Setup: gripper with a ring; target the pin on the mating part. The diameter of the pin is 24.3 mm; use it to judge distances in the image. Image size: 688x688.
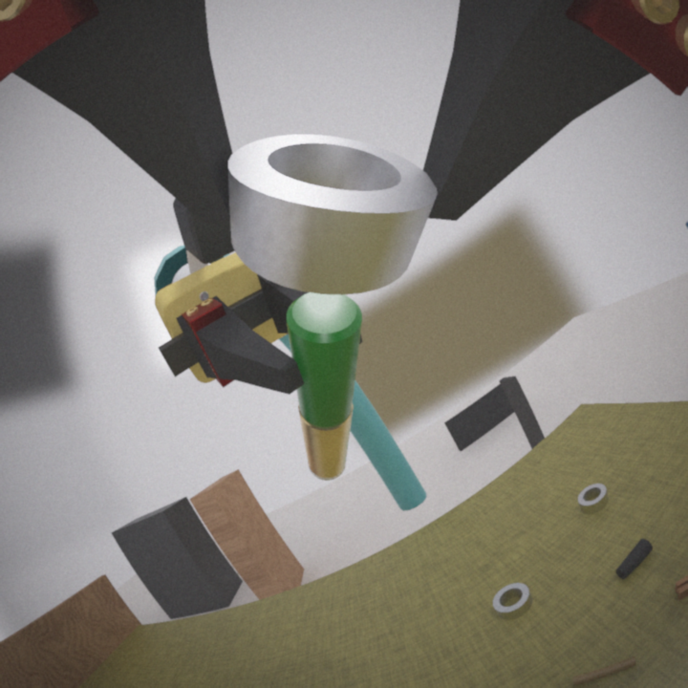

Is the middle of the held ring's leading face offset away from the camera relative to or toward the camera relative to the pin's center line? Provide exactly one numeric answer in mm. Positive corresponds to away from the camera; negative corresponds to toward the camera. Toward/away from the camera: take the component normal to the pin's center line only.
-9.8

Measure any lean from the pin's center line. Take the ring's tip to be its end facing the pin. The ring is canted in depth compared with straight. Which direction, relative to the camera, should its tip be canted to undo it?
Toward the camera

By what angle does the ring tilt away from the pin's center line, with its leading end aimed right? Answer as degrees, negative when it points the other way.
-7

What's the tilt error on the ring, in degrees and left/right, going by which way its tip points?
7° left

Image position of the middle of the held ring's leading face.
(323, 232)

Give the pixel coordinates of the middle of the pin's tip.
(324, 310)

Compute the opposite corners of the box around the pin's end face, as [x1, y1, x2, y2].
[292, 290, 356, 333]

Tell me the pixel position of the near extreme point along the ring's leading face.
(322, 295)

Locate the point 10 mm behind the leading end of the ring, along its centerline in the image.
(329, 193)

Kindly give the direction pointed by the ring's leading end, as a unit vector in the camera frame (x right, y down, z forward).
[-0.17, 0.59, 0.79]

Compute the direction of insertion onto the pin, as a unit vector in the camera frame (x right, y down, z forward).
[-0.04, 0.66, 0.75]

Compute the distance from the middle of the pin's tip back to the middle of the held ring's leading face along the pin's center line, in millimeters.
32.4

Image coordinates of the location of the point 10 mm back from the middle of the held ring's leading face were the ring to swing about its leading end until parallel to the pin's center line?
(323, 191)

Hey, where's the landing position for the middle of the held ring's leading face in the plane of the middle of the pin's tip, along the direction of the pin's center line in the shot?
(323, 332)

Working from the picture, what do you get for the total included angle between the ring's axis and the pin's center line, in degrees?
9
